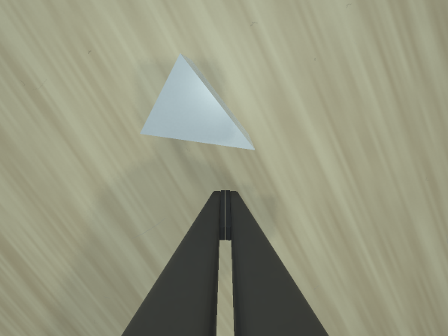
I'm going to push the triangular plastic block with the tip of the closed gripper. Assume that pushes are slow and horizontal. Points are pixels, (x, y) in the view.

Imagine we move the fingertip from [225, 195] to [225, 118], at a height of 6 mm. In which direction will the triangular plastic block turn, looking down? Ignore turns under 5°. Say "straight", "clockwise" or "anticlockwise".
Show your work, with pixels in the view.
In the view, it goes mostly up.
The center of mass is at [196, 109].
The push's line passes right of the center of mass.
Pushing up, right of the center of mass, turns it counterclockwise.
Answer: anticlockwise
